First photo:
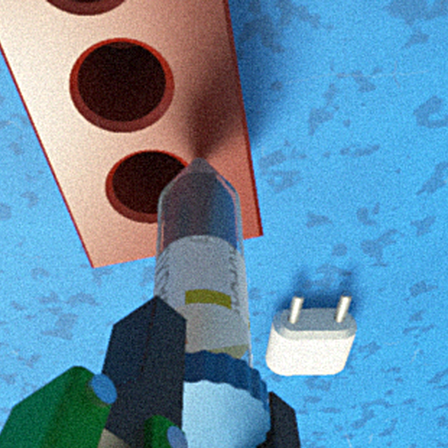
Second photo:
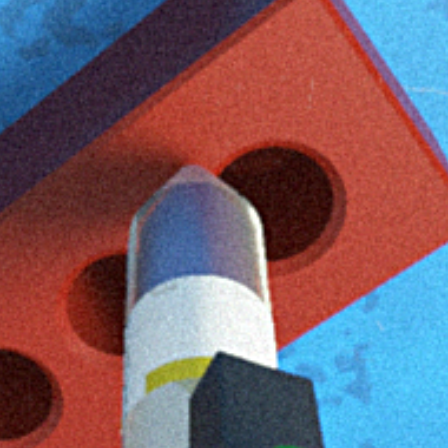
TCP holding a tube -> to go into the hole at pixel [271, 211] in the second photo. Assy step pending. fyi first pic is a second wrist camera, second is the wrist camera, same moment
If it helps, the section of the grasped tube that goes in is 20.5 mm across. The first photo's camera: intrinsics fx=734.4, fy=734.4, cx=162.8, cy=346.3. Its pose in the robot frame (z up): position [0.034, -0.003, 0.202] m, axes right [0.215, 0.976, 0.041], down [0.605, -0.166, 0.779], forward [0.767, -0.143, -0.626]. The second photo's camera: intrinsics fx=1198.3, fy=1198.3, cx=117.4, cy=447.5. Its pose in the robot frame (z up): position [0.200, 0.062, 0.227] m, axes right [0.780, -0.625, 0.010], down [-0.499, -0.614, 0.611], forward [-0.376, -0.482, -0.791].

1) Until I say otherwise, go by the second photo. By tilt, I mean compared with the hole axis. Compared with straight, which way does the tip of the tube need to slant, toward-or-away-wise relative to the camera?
Away from the camera
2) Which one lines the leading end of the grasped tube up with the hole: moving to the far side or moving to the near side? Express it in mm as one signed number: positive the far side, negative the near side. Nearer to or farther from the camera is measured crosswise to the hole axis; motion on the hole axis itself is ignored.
10.4
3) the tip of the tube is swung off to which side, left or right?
right
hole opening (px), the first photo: (151, 188)
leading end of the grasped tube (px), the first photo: (199, 166)
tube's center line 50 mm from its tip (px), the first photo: (200, 293)
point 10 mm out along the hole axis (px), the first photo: (152, 212)
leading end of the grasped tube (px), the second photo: (193, 178)
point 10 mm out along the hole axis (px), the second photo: (278, 239)
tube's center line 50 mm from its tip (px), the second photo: (199, 370)
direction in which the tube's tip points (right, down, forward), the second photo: [0.03, -0.68, 0.73]
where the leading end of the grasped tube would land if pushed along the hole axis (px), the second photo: (192, 171)
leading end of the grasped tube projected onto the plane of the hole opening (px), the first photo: (198, 160)
